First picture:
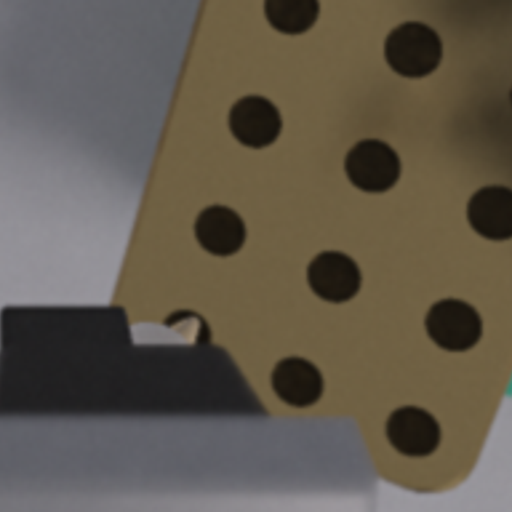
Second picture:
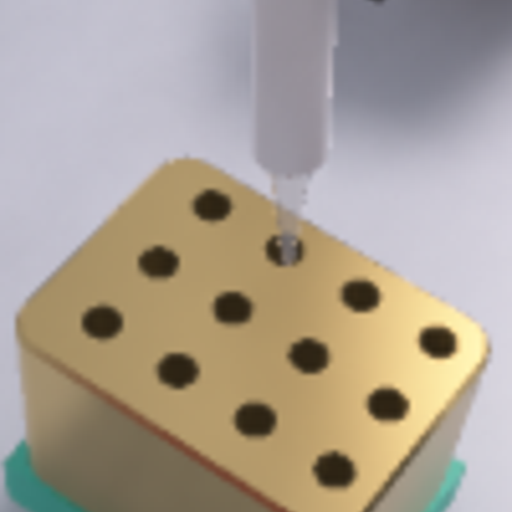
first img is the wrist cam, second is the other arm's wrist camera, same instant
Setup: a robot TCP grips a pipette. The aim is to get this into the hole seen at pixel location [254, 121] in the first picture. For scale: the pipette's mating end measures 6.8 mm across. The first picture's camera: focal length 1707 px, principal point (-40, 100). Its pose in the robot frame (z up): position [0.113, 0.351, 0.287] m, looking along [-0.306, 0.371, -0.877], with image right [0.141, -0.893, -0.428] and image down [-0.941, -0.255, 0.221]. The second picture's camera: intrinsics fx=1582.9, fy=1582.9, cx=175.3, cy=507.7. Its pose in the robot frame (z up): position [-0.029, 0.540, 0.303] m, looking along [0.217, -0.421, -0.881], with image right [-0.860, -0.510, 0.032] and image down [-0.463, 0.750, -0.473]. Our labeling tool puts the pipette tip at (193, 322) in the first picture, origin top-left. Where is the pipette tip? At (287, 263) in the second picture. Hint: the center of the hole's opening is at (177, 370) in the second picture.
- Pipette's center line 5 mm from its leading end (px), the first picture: (184, 332)
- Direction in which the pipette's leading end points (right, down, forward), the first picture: [0.33, -0.12, 0.94]
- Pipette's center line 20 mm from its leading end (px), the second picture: (289, 167)
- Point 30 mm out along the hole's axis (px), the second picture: (183, 269)
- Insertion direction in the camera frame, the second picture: [-0.03, 0.47, 0.88]
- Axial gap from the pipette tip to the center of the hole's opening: 35.9 mm
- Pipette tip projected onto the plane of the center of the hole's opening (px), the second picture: (268, 385)
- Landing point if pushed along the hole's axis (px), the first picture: (272, 236)
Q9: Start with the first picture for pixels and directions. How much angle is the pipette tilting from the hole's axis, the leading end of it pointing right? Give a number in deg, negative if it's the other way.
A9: -6
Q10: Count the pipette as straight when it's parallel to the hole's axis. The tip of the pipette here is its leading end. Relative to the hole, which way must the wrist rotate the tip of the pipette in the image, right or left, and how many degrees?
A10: Right, 6 degrees
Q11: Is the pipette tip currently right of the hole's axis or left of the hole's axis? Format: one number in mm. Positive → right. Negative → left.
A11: 3.3
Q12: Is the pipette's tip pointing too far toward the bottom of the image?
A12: Yes
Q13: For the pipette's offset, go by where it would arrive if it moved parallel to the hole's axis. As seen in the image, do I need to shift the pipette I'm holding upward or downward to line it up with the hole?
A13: upward
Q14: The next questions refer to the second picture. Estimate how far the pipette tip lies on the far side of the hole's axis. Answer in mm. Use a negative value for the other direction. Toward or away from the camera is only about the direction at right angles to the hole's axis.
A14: -1.3
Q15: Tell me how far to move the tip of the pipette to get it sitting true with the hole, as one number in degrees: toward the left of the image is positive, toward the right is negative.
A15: 5°
